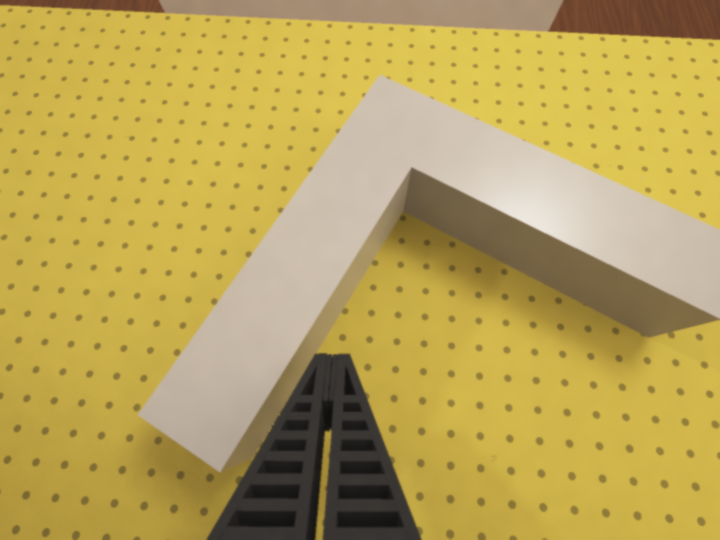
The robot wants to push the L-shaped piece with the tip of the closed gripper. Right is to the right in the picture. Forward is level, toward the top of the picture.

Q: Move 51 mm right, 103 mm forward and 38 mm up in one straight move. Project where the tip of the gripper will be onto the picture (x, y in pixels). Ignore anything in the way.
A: (497, 15)

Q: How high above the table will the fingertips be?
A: 66 mm

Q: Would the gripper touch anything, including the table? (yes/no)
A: no

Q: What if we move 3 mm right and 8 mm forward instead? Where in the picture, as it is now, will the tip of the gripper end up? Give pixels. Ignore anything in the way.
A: (343, 342)

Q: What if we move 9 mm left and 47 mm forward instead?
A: (309, 231)
